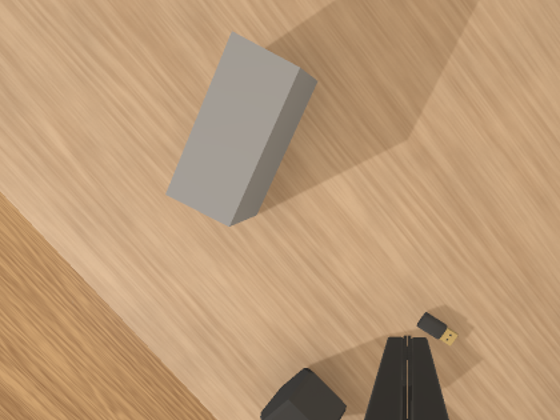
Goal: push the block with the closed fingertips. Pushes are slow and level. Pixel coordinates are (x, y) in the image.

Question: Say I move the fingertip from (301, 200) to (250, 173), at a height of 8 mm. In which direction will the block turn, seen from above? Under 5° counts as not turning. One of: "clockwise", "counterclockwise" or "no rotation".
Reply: clockwise
